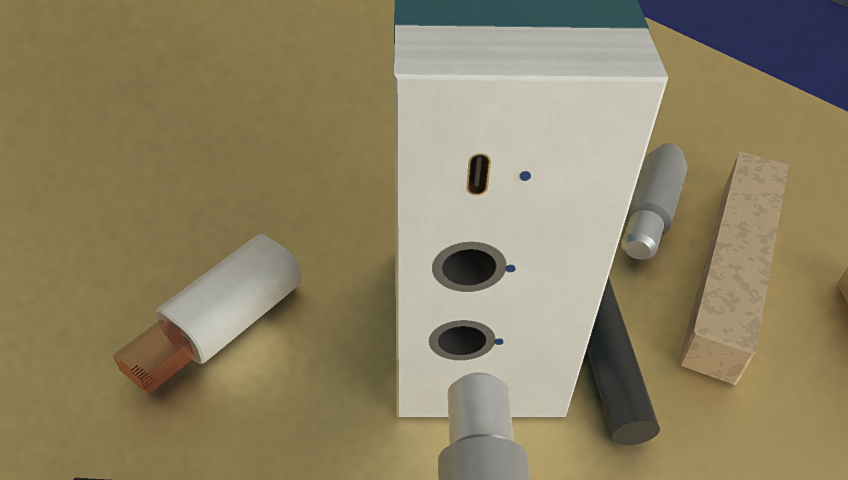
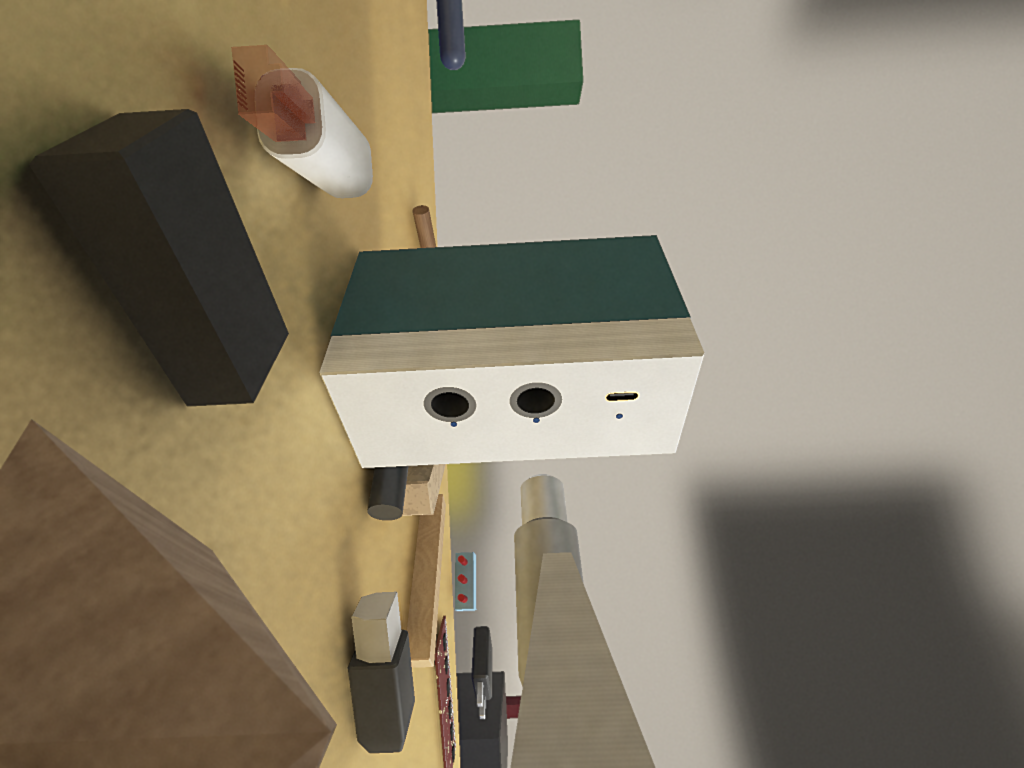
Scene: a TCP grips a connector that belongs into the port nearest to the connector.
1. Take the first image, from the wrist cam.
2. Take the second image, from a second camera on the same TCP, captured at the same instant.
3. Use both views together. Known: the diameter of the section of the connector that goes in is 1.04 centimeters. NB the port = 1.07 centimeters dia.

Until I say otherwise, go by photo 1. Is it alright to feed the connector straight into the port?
Yes. It's lined up and straight, so guide it straight in.
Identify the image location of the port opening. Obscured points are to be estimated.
[469, 267]
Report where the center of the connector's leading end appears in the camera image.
[477, 384]
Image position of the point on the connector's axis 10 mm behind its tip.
[481, 436]
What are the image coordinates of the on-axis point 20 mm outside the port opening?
[475, 350]
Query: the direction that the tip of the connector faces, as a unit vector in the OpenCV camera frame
[-0.01, -0.71, 0.70]
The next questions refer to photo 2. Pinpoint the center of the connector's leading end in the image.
[541, 482]
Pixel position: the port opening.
[535, 400]
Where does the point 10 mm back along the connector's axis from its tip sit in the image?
[544, 519]
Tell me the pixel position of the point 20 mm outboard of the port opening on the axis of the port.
[540, 459]
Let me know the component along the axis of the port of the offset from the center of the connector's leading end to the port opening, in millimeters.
27.0
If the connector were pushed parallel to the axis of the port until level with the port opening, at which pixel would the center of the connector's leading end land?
[535, 400]
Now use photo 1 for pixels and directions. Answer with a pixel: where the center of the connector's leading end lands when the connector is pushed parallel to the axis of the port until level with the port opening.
[468, 267]
